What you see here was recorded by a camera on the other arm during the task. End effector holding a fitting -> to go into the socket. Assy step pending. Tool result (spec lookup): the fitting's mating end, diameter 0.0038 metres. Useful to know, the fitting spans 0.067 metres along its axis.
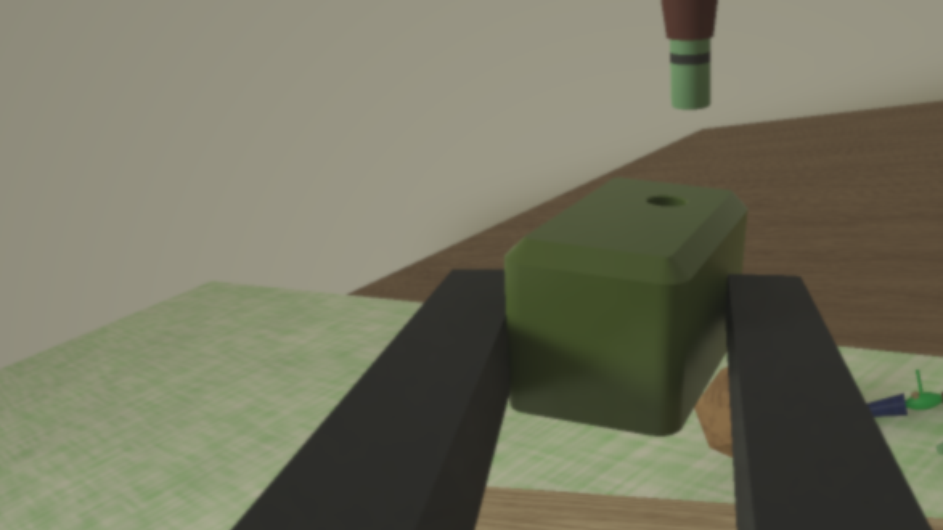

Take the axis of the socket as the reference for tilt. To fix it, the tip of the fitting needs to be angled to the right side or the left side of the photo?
It needs to be angled to the left side.
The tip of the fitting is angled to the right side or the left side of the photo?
It is angled to the right side.
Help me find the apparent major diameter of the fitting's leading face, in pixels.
39 px
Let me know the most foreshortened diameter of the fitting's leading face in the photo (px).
9 px
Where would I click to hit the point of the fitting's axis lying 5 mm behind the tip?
(690, 50)
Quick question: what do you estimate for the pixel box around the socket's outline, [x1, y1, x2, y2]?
[646, 195, 686, 206]
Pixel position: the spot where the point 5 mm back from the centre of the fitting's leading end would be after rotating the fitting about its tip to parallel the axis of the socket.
(694, 49)
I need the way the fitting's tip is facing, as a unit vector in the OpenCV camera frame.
[0.03, 0.86, 0.51]
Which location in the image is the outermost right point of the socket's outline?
(686, 201)
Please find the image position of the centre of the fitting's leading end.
(691, 105)
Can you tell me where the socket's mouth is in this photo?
(666, 200)
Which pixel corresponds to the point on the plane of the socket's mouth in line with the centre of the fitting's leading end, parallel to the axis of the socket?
(685, 202)
